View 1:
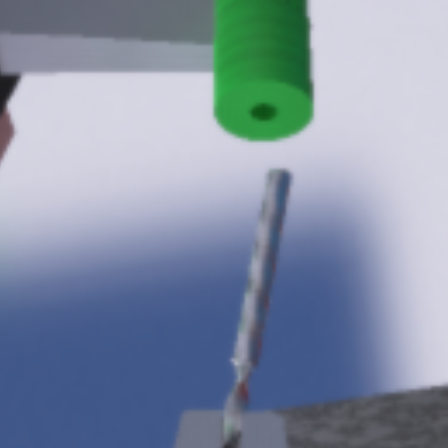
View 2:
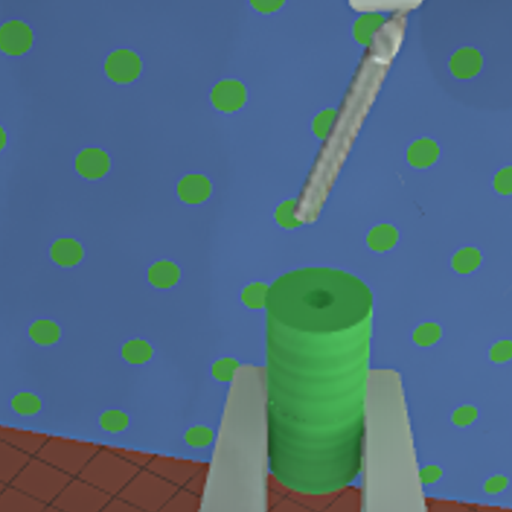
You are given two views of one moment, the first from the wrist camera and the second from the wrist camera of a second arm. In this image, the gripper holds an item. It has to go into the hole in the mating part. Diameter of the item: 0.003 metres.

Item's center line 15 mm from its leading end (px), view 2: (347, 121)
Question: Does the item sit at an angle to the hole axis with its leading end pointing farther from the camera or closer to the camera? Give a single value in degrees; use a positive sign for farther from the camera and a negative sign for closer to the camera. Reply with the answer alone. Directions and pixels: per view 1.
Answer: -18
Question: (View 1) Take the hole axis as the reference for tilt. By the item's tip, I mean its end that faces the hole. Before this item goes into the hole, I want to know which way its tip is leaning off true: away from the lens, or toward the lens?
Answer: Toward the lens
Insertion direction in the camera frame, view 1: [-0.02, -0.90, 0.44]
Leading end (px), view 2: (304, 214)
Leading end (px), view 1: (280, 171)
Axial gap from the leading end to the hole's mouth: 11 mm
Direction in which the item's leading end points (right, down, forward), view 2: [-0.34, 0.60, 0.72]
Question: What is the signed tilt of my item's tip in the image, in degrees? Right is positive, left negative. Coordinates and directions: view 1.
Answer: 12°
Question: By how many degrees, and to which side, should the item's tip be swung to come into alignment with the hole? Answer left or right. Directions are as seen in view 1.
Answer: 12 degrees, left
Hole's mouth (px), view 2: (319, 298)
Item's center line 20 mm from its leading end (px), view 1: (252, 327)
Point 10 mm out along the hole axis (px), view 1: (265, 174)
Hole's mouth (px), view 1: (264, 112)
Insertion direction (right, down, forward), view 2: [-0.04, 0.79, 0.62]
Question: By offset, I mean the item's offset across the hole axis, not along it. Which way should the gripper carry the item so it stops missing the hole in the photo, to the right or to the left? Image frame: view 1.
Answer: It should carry it to the left.
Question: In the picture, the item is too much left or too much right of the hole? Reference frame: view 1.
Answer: Too much right
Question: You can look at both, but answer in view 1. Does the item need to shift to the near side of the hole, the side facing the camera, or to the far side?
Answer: far
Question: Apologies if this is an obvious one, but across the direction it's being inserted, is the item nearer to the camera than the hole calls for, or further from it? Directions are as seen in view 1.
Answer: nearer
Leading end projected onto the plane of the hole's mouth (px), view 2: (302, 289)
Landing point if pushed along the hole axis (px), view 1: (278, 102)
